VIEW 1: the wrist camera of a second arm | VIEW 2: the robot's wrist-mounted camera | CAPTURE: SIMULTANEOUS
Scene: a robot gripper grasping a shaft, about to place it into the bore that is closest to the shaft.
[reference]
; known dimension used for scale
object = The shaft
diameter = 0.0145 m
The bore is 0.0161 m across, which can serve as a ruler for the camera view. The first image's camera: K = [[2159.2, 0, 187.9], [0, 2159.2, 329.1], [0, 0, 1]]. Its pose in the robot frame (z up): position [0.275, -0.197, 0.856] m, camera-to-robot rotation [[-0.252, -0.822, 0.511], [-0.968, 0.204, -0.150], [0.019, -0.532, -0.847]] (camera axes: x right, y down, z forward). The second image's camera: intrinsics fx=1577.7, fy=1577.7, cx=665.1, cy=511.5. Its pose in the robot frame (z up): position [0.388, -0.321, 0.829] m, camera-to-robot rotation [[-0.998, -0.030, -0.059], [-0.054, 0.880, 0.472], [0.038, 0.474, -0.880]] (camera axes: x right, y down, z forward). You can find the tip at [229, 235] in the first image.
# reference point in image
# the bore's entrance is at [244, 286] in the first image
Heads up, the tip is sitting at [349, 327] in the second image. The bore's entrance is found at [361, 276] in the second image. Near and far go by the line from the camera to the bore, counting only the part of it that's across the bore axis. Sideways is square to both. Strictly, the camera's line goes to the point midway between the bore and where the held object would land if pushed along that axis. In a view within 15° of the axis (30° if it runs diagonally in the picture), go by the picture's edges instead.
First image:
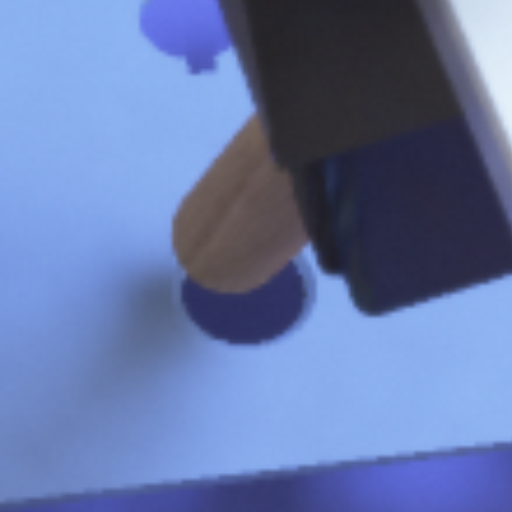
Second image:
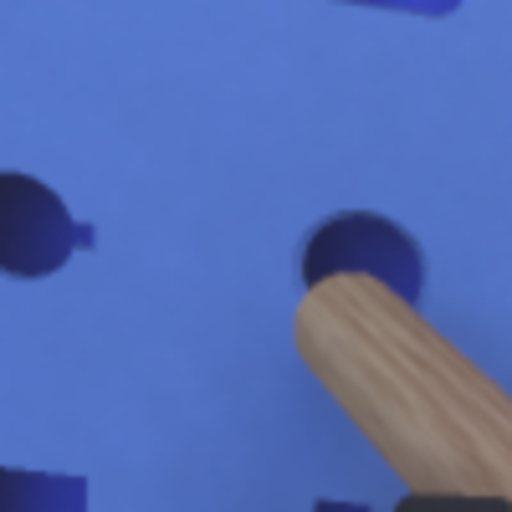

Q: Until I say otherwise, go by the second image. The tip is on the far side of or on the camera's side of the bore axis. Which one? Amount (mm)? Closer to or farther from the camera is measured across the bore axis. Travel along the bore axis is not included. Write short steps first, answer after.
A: The second image: tip at [349, 327], bore at [361, 276]
The first image: tip at [229, 235], bore at [244, 286]
Let g be the gap along the axis, d the offset away from the second image's camera, and s the offset to the right in the second image
s ≈ 0.9 mm
In the second image it looks 6.7 mm out along the axis: 0.37 g + 0.93 d - 0.01 s = 6.7
In the first image it looks 6.1 mm out along the axis: 0.55 g + 0.03 d - 0.83 s = 6.1
Solving: g = 12.3 mm, d = 2.3 mm
Answer: 2.3 mm to the far side

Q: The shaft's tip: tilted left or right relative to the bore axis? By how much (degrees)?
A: 20° left

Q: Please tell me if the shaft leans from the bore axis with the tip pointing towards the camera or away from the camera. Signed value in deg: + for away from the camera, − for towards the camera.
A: 13
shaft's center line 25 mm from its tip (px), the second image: [408, 389]
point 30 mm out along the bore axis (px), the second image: [327, 363]
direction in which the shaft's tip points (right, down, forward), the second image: [-0.44, -0.38, 0.82]
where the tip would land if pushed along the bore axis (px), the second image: [362, 293]
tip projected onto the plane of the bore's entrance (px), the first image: [225, 291]
